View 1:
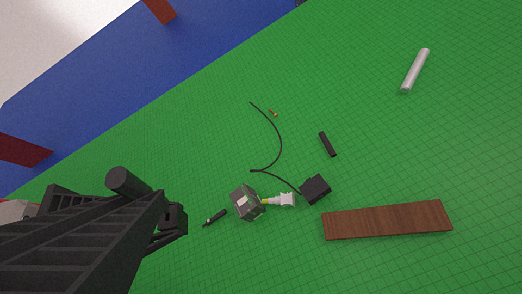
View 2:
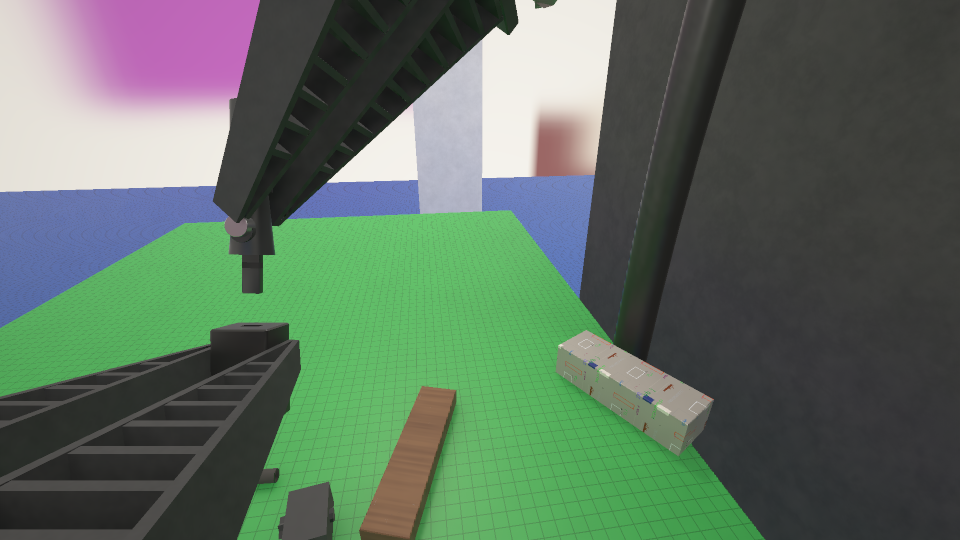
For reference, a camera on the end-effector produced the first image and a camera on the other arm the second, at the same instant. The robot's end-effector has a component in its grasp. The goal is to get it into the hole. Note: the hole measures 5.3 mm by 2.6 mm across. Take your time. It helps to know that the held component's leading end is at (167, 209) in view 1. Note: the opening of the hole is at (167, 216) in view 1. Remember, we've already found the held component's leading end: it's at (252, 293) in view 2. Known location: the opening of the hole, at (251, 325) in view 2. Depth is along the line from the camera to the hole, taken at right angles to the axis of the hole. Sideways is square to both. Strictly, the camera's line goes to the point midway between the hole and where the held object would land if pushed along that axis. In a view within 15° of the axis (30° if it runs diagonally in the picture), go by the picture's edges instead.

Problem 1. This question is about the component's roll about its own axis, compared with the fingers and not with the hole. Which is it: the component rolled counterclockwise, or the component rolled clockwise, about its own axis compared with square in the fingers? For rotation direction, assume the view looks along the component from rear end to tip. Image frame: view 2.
Counterclockwise

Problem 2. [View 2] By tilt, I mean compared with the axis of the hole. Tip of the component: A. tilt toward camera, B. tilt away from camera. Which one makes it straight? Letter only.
A

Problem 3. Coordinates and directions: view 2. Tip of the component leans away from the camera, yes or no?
Yes

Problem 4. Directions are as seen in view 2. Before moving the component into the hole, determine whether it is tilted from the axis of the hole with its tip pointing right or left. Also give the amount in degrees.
0°

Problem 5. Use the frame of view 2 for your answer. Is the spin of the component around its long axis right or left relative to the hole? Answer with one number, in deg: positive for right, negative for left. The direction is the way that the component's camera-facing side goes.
2

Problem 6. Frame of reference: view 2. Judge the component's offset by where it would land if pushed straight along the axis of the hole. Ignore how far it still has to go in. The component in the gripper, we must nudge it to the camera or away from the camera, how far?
To the camera, 3.2 mm.
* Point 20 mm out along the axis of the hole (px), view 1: (154, 207)
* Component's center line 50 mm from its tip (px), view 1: (119, 179)
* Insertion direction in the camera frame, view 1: [-0.01, 0.55, 0.84]
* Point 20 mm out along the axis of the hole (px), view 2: (250, 253)
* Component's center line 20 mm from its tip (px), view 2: (252, 222)
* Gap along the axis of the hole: 8.8 mm
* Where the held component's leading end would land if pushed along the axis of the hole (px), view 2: (253, 324)
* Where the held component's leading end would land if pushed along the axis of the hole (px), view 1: (172, 213)
